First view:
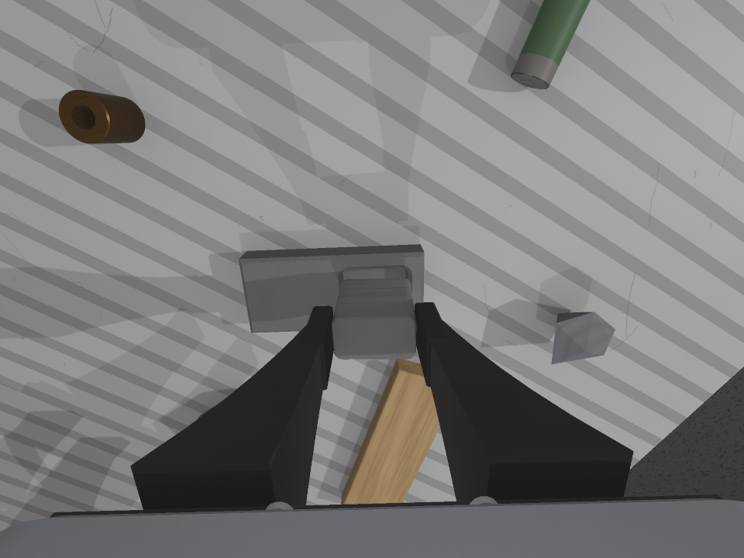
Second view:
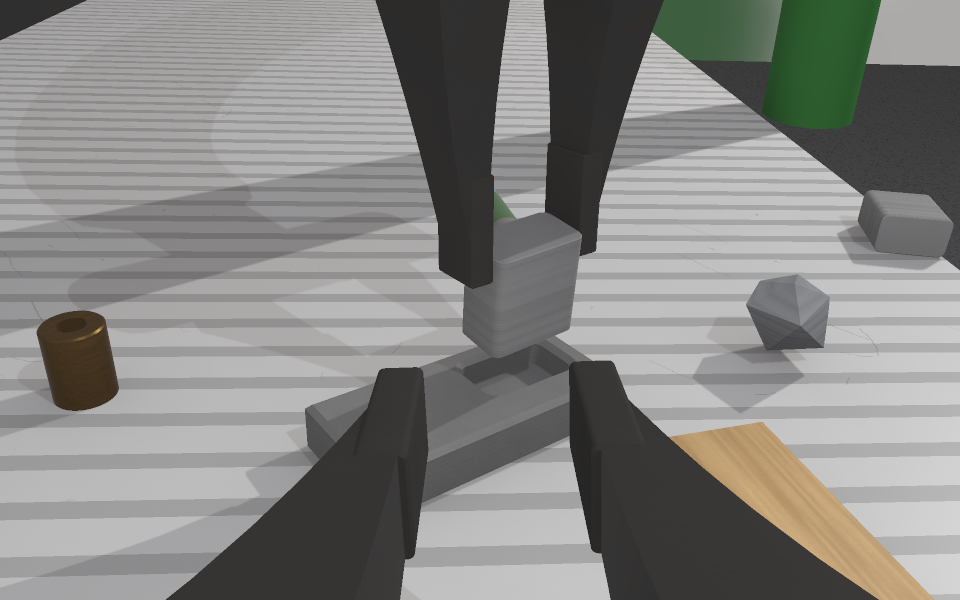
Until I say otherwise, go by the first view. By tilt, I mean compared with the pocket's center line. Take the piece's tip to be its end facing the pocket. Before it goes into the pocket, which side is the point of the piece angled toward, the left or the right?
It's angled toward the right.
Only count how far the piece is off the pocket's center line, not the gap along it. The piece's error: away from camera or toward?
Toward the camera.
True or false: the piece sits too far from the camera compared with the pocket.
False
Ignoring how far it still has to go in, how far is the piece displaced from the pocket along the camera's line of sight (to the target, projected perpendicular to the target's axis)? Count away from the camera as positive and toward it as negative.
-1 mm
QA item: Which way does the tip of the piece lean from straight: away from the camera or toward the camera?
The tip leans 5° toward the camera.
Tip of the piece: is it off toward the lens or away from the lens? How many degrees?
Toward the lens, 5°
